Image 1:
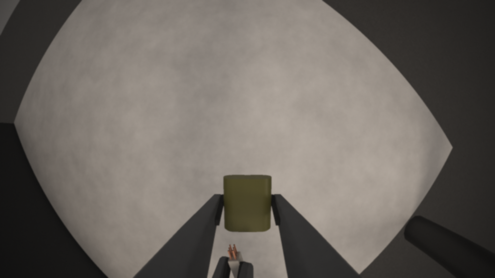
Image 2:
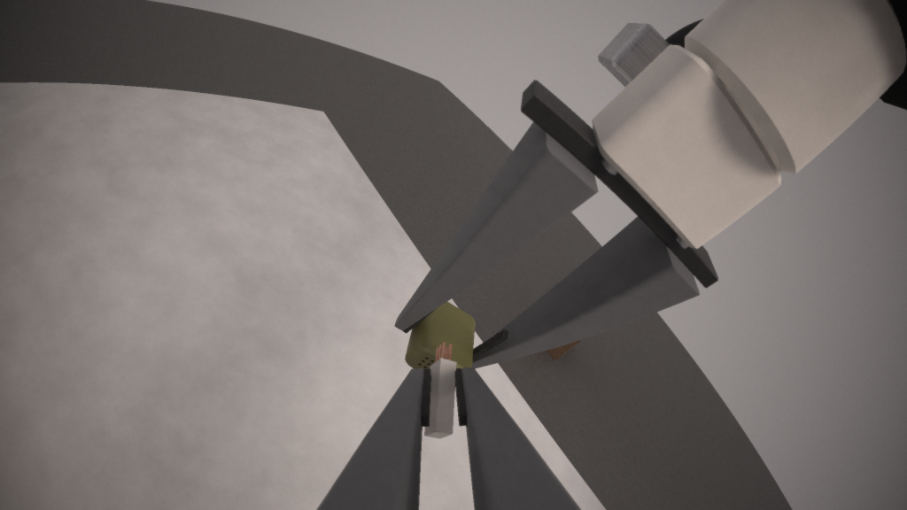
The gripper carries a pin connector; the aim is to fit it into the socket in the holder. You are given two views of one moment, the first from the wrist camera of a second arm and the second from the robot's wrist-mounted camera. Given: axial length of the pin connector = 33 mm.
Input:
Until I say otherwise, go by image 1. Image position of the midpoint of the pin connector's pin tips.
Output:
[231, 247]
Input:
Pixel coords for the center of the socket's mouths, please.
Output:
[237, 228]
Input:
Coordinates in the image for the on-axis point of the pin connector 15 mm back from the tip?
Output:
[237, 265]
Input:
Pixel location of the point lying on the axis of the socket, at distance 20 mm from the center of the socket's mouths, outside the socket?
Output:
[238, 254]
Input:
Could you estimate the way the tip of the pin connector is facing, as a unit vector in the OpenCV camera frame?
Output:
[-0.20, -0.96, -0.20]
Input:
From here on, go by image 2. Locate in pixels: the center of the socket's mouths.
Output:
[425, 362]
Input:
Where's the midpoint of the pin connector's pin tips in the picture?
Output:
[444, 346]
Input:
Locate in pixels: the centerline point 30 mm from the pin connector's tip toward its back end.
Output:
[438, 425]
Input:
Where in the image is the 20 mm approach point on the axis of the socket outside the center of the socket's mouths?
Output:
[418, 403]
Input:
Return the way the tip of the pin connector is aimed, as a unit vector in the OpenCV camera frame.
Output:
[0.05, -0.76, 0.64]
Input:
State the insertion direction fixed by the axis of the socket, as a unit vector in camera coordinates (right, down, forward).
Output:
[0.09, -0.55, 0.83]
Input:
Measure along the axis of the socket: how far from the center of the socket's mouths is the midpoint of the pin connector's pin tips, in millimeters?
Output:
4.7 mm
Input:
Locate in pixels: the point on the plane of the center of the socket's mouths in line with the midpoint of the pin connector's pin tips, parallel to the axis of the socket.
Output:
[445, 337]
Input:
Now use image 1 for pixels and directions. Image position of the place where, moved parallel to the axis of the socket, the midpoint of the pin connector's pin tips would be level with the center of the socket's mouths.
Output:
[231, 240]
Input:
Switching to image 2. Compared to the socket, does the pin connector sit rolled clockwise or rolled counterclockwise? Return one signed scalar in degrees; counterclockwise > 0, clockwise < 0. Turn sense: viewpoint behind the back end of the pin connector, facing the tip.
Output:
6.8
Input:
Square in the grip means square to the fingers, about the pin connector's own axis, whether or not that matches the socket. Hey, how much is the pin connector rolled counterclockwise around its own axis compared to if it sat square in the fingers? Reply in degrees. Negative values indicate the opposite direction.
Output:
-27.6
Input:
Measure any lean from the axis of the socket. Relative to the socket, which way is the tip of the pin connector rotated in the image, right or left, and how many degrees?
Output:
Left, 4.6 degrees
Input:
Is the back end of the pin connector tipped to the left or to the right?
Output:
right
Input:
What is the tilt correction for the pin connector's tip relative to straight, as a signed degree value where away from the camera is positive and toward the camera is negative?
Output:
+16.0°
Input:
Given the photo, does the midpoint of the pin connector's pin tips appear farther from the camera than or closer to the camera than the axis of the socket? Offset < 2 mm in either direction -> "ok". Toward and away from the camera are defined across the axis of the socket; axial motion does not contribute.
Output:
Closer
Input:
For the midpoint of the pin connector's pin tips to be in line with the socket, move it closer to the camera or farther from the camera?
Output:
Farther
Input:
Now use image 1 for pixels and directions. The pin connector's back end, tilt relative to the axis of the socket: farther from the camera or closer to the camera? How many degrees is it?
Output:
Farther, 11.2°
